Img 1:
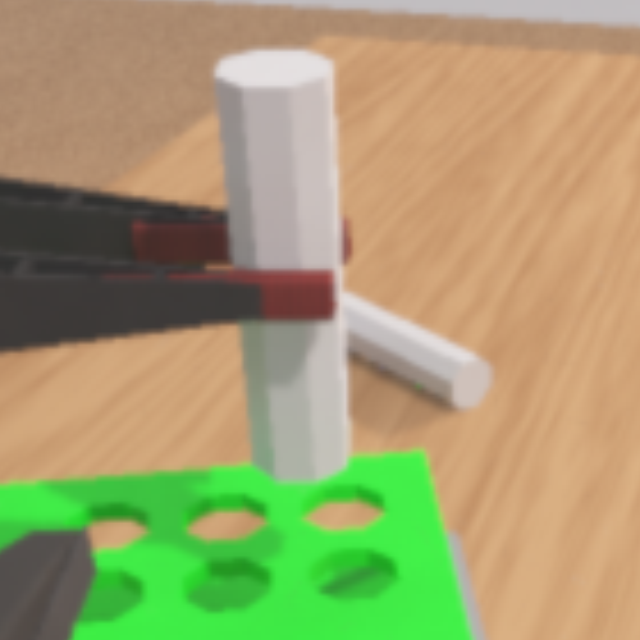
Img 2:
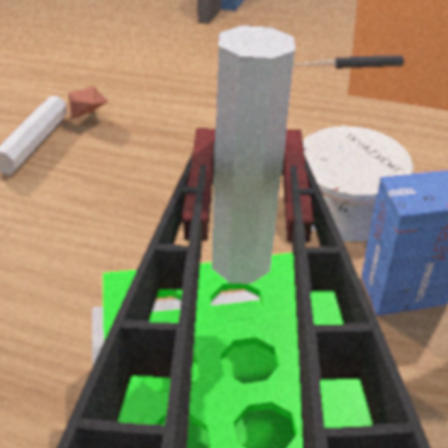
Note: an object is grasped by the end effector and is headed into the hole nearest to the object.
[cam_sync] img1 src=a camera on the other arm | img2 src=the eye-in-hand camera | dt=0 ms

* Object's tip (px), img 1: (301,456)
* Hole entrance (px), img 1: (353,573)
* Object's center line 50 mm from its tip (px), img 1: (283,208)
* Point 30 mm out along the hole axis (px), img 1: (346,446)
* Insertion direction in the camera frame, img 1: [0.02, 0.81, 0.59]
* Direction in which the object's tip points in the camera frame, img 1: [0.01, 0.78, 0.63]
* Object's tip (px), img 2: (241,261)
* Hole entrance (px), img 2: (236,301)
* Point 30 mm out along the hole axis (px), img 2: (236,239)
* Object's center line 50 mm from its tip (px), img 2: (250,123)
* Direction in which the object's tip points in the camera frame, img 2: [-0.07, 0.83, 0.56]
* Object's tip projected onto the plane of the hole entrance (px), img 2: (240,319)
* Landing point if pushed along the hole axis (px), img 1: (311,577)
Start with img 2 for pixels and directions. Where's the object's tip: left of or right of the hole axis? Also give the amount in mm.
Right, 1.4 mm
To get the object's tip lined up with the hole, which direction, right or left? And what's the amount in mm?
Left, 1.4 mm
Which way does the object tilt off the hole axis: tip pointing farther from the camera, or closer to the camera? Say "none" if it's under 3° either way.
none
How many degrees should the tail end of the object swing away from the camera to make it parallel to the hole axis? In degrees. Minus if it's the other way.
-1
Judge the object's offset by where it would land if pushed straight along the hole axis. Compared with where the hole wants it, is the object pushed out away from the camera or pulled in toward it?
Pulled in
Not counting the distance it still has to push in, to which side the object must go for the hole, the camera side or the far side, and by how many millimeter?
To the far side, 8.6 mm.
